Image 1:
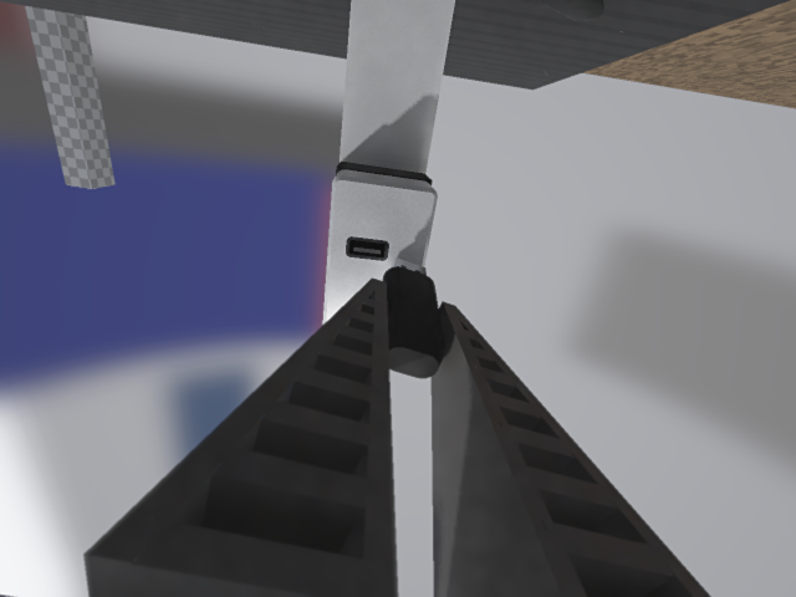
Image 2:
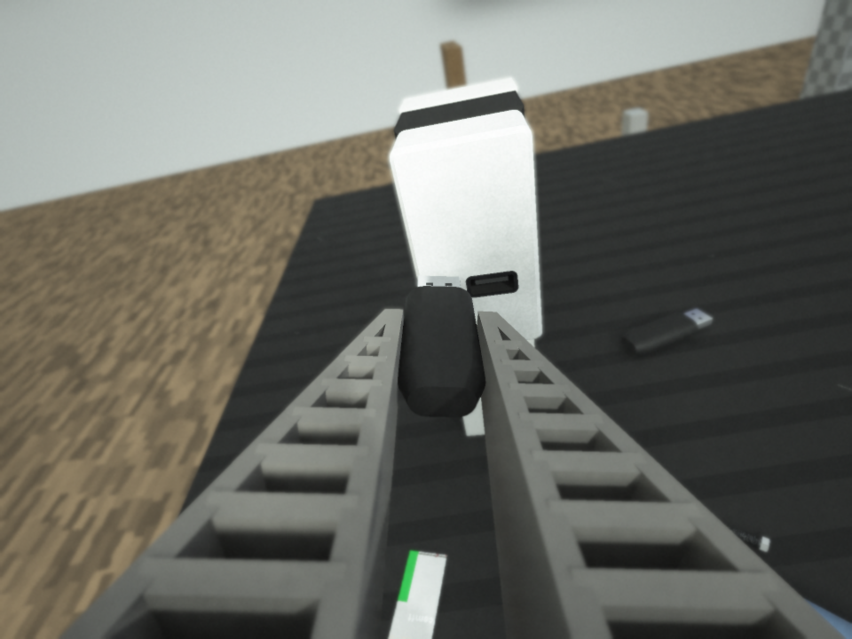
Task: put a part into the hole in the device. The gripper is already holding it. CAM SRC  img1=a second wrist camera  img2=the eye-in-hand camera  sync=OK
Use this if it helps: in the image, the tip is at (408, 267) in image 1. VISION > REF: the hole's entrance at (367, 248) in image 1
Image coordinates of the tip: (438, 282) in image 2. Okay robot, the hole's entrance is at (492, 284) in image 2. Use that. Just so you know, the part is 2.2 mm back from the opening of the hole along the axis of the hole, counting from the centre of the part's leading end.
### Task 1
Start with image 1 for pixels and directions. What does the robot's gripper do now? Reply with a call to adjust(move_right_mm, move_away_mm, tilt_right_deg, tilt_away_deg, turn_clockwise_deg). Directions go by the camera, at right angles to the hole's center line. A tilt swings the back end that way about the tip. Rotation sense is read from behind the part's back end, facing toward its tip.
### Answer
adjust(-13.6, -8.1, 5, -4, -12)
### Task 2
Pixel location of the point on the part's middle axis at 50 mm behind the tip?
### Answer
(411, 357)
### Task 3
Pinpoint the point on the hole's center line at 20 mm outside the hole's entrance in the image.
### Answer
(366, 269)
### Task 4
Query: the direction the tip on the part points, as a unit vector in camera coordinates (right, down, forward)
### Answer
[0.01, -0.50, 0.86]
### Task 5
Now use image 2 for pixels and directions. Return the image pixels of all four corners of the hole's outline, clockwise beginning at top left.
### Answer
(469, 279), (513, 273), (514, 289), (471, 294)
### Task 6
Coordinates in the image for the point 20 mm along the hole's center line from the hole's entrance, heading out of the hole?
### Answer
(496, 325)
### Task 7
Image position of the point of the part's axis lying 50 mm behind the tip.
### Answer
(441, 394)
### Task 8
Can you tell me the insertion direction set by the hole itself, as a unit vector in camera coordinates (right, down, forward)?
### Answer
[0.06, -0.59, 0.81]
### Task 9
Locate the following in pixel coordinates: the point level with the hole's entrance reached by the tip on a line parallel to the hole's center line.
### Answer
(438, 278)
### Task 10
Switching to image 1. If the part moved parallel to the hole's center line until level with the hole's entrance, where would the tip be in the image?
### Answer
(407, 265)
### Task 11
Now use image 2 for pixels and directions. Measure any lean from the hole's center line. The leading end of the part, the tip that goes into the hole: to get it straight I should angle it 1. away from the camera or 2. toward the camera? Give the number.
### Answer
2
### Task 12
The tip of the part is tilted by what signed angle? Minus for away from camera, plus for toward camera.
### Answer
-6°
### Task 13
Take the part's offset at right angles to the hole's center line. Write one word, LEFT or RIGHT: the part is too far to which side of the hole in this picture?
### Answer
LEFT
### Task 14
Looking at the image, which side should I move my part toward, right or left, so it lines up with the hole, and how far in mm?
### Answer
Right, 15.6 mm
